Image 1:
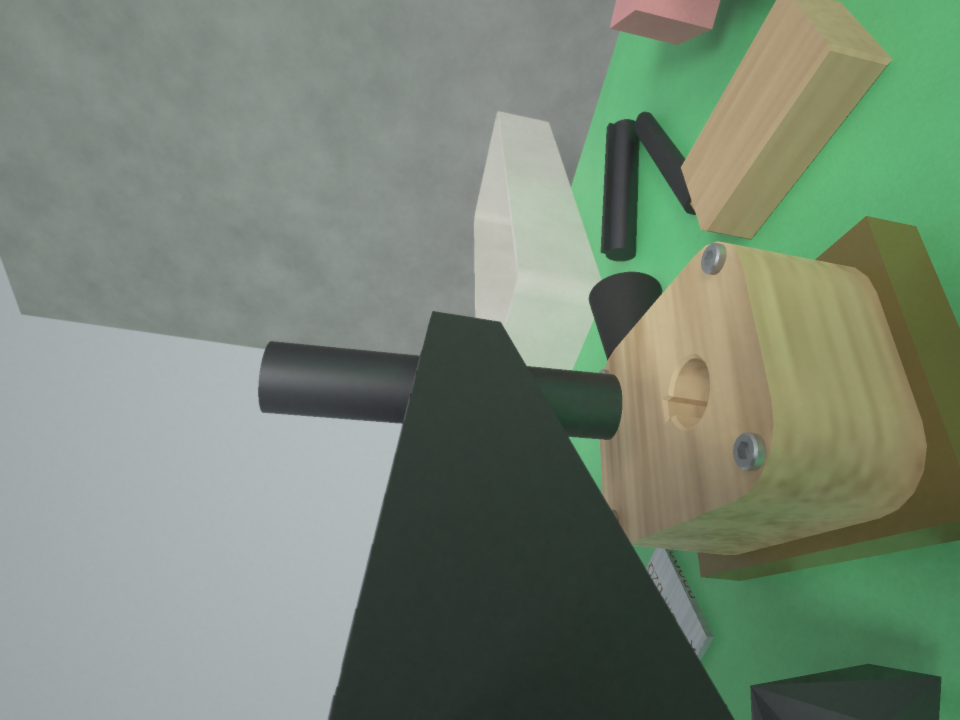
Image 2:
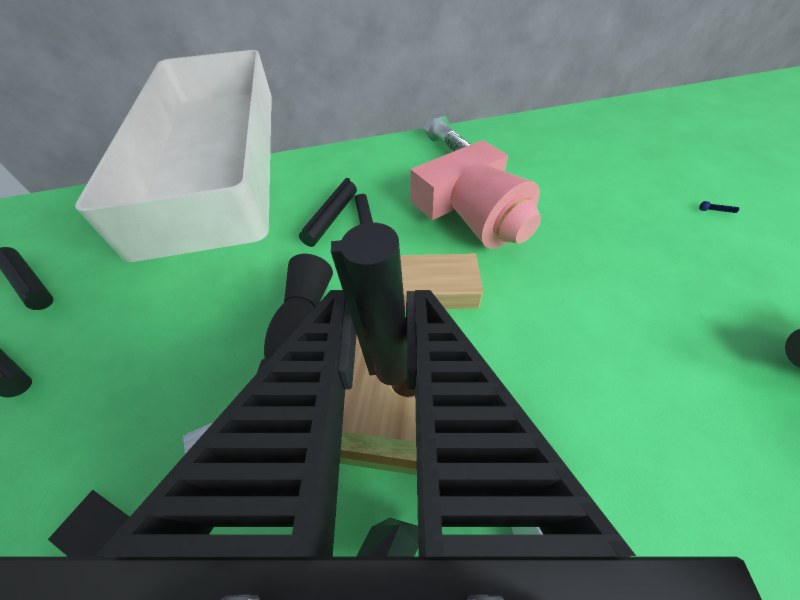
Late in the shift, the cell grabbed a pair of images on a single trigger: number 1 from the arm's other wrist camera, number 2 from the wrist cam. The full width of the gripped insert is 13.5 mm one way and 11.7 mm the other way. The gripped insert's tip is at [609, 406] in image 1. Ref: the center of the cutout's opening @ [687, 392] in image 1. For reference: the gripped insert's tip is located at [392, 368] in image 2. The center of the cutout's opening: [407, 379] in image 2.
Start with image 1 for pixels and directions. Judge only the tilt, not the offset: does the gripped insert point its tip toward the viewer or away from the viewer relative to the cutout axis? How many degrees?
Toward, 0.2 deg

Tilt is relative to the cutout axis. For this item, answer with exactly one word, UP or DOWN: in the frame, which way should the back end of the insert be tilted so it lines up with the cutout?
UP

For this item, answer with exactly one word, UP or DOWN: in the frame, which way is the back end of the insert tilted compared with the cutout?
DOWN

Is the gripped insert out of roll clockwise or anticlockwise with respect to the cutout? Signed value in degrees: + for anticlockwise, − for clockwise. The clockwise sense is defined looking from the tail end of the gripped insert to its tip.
13.3

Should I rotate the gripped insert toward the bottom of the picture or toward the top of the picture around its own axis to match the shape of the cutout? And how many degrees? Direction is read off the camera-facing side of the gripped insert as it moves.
Down, 13.3 deg

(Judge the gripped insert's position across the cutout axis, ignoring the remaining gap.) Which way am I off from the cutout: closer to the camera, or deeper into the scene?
Deeper into the scene.

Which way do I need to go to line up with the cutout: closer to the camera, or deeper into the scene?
Closer to the camera.
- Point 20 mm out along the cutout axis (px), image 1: [579, 376]
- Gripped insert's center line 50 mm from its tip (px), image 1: [318, 381]
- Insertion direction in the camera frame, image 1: [0.98, 0.14, 0.14]
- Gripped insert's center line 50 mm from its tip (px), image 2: [374, 269]
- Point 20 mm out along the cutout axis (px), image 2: [406, 352]
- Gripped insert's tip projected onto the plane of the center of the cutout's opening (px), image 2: [394, 385]
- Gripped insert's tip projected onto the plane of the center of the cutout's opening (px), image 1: [676, 416]

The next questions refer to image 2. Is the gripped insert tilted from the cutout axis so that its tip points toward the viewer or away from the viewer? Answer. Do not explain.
Away
